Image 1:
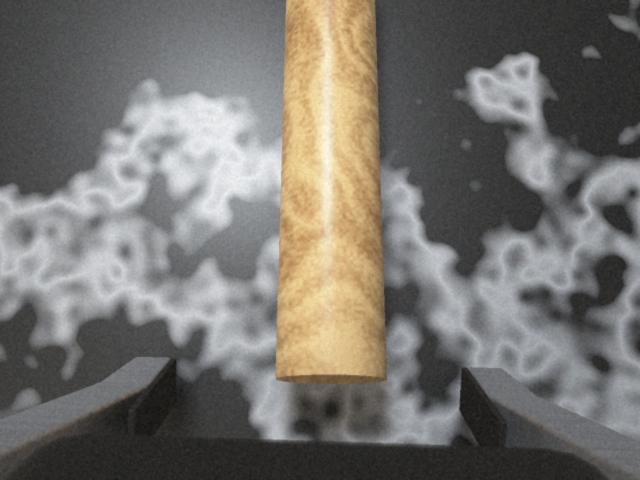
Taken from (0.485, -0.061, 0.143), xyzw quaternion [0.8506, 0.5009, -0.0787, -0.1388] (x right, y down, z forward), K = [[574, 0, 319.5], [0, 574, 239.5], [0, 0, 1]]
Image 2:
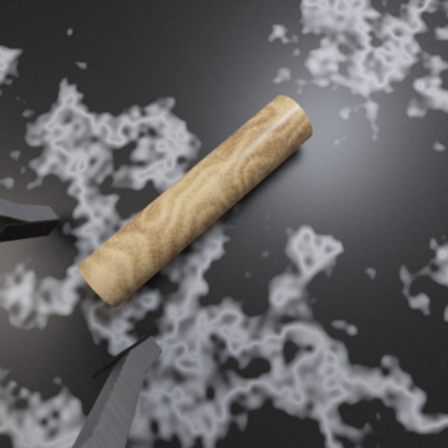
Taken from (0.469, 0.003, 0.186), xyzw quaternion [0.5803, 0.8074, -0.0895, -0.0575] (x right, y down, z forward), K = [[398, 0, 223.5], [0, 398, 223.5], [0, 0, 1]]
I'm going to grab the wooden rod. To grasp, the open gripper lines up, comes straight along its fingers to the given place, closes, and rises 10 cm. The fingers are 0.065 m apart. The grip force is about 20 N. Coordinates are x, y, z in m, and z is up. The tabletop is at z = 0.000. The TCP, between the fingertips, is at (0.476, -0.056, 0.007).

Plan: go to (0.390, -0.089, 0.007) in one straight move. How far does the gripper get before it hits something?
About 0.022 m
